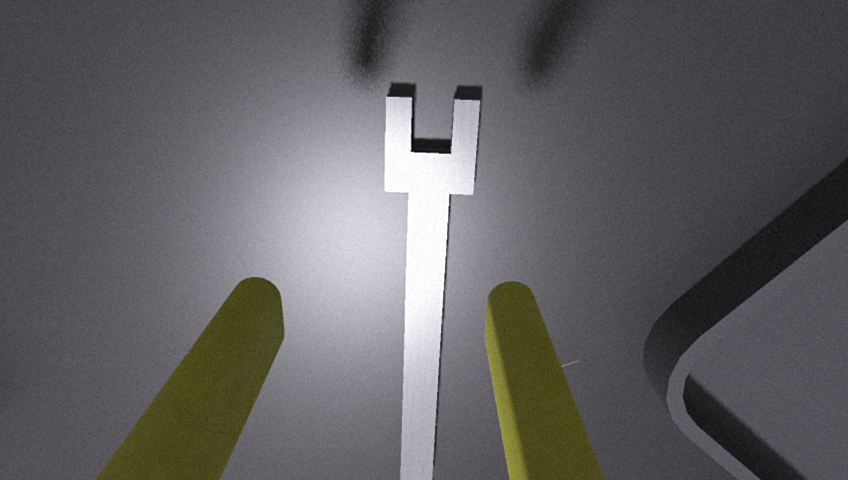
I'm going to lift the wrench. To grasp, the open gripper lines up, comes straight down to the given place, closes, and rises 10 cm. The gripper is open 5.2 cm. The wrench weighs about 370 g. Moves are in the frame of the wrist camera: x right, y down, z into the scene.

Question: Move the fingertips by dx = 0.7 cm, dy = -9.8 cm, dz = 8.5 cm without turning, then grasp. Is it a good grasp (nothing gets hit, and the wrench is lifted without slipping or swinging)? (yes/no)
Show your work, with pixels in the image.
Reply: Open fingertips: (353, 50) and (479, 52)
Their height above the table: 0.8 cm
Way in: clear.
Between the pads: nothing. They close 0.7 cm to the side of it.
Answer: no
